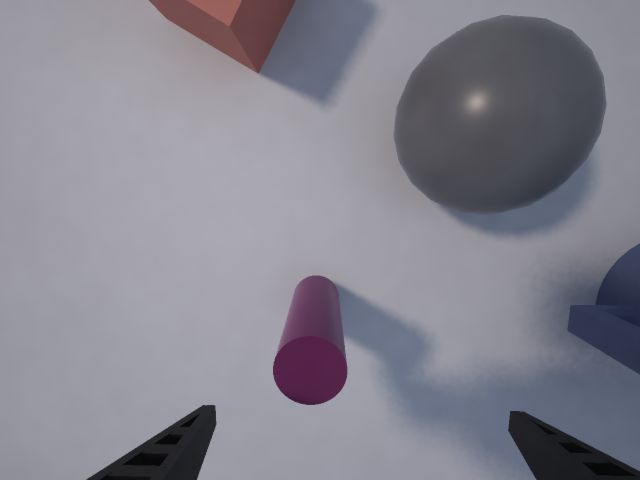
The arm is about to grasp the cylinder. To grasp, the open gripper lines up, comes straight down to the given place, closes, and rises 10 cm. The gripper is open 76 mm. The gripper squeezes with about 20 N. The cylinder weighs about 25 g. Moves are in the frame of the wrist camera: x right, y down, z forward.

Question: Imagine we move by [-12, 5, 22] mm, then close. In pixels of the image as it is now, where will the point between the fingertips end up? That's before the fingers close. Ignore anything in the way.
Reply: [316, 397]

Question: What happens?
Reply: It slips out as the fingers close.

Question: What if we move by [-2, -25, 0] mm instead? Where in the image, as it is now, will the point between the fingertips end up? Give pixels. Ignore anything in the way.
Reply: [352, 320]

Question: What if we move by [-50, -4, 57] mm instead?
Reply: [228, 338]
